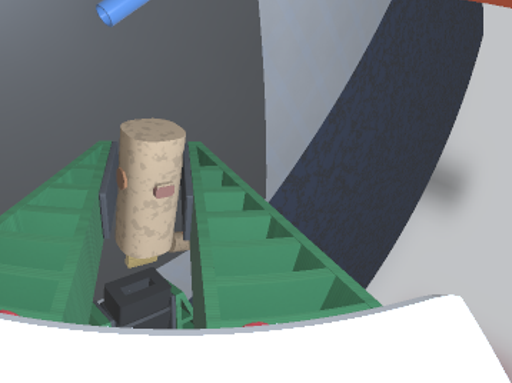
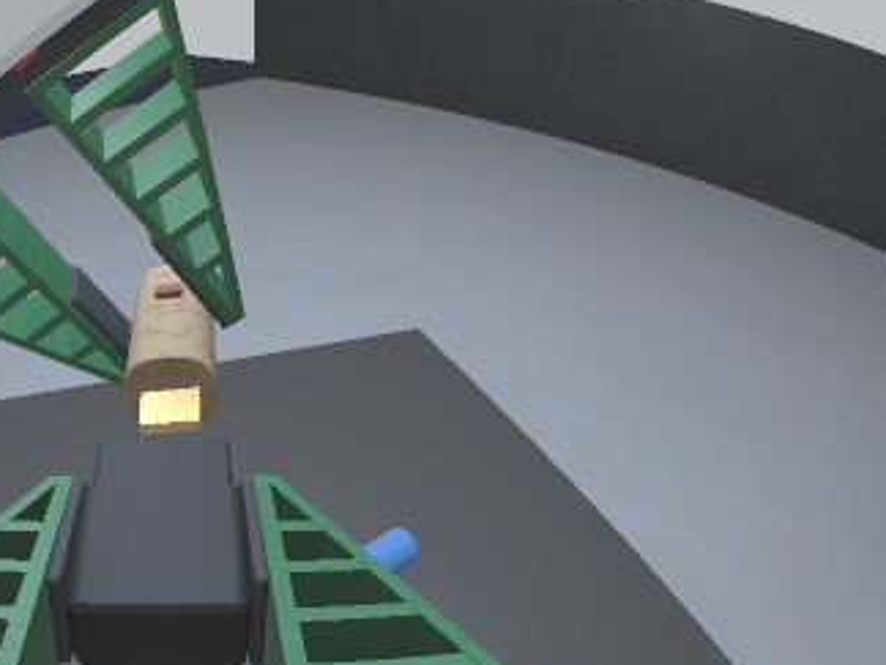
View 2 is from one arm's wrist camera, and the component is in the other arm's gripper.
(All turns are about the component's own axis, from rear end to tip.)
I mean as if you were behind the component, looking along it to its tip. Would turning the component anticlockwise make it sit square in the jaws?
no
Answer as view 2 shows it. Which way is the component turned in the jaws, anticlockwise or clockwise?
clockwise
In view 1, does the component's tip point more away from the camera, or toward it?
away
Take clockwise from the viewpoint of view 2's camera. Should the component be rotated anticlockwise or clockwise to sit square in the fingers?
anticlockwise
